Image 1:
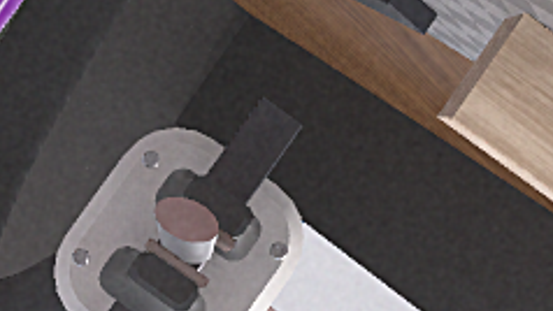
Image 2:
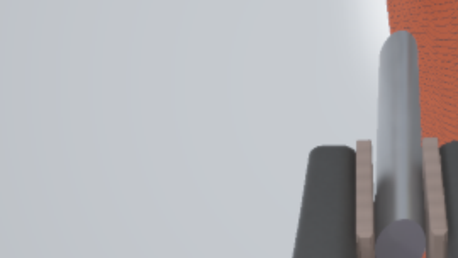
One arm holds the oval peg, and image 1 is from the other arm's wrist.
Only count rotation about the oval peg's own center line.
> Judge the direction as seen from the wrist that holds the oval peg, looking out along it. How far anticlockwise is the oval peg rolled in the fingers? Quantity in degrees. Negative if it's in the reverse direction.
-11.9
